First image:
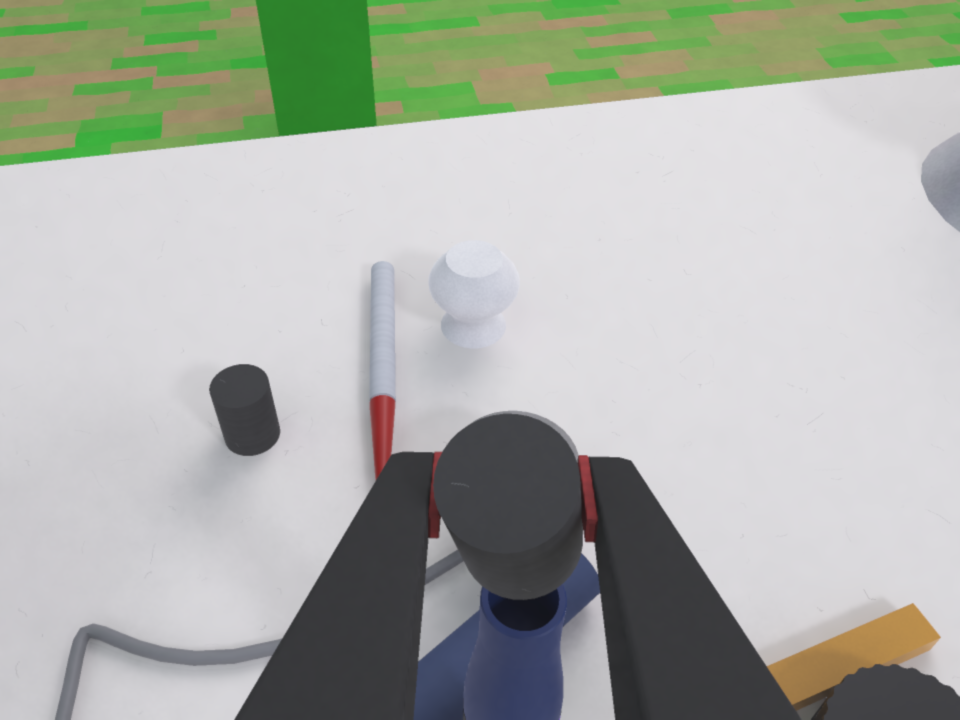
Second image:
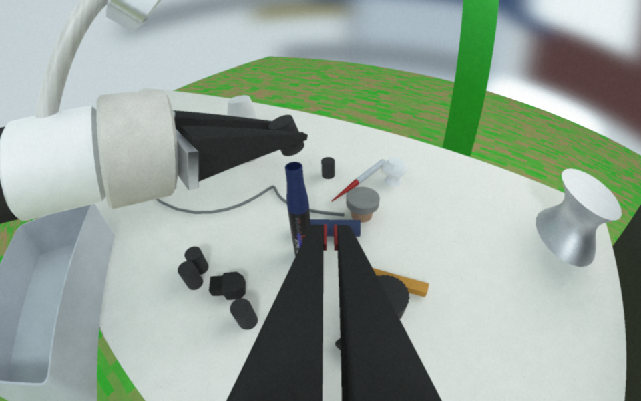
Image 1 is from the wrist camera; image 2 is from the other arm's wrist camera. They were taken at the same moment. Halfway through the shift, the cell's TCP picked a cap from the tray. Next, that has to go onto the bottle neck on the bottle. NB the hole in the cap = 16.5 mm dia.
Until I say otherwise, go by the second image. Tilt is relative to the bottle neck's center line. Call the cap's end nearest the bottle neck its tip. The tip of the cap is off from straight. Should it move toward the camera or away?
toward
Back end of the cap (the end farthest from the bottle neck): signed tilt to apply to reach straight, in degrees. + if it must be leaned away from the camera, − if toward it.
3°
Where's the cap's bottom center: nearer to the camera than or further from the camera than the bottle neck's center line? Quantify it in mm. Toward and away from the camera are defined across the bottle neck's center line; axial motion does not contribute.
Further, 2 mm
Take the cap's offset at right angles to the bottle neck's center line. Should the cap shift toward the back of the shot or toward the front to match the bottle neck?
Toward the front
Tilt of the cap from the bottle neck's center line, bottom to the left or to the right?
Right
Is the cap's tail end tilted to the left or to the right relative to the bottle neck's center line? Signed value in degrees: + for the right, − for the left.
-17
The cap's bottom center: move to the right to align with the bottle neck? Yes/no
No
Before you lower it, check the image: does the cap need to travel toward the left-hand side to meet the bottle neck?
Yes
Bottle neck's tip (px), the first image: (523, 597)
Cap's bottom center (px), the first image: (521, 537)
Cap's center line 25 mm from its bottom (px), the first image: (507, 485)
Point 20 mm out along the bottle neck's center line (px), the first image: (530, 535)
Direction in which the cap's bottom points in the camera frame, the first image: [0.12, 0.46, 0.88]
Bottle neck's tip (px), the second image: (293, 166)
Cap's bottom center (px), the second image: (293, 148)
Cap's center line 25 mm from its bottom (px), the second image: (281, 123)
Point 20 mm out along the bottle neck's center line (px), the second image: (291, 145)
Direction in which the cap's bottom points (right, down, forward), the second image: [0.31, 0.68, 0.66]
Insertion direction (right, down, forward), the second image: [0.04, 0.78, 0.63]
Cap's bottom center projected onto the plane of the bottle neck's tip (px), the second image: (294, 164)
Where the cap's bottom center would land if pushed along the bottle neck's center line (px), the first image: (516, 585)
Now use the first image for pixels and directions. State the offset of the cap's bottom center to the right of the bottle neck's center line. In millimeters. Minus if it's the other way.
-1
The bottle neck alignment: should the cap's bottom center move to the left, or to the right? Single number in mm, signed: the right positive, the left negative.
1
